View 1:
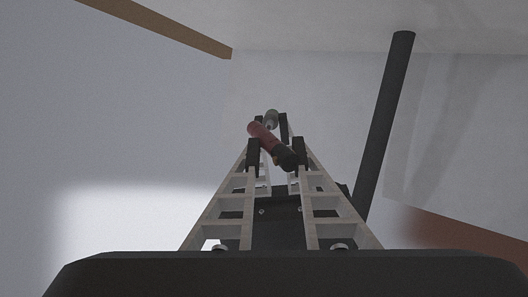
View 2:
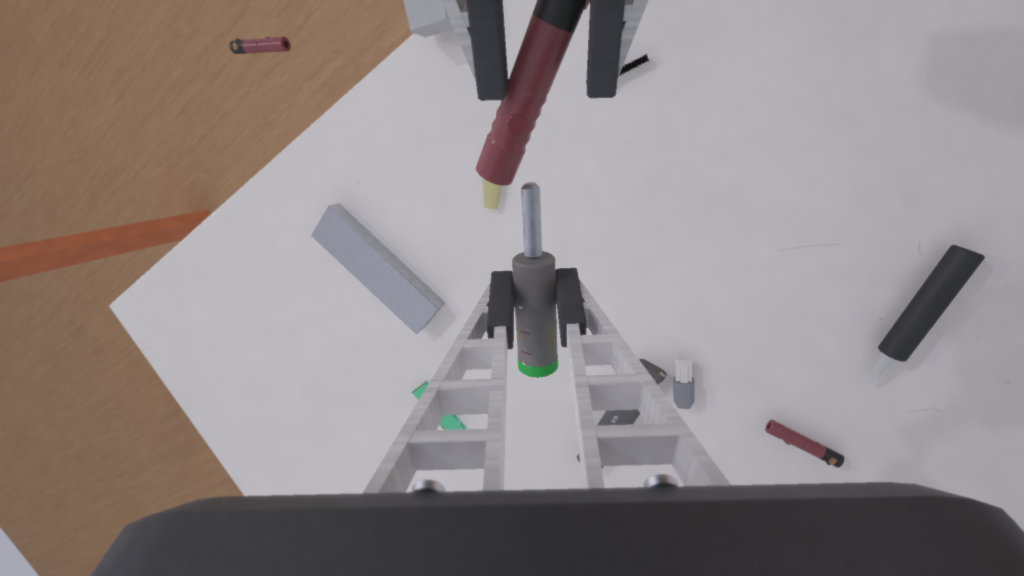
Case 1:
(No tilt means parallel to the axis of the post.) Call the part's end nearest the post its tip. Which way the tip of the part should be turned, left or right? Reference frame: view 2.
It should be turned to the right.

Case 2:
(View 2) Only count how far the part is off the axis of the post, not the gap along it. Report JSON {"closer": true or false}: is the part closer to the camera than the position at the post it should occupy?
{"closer": false}

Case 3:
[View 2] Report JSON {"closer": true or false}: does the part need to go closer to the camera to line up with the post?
{"closer": true}

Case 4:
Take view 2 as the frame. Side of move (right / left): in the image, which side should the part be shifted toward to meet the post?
Right

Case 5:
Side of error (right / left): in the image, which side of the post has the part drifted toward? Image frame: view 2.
Left

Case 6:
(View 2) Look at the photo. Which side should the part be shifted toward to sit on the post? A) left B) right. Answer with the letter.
B

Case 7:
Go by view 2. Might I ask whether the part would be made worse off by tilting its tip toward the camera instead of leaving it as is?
No

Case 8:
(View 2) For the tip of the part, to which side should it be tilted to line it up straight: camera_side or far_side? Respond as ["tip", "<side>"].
["tip", "camera_side"]

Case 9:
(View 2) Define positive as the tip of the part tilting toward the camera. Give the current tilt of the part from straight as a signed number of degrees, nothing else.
-15
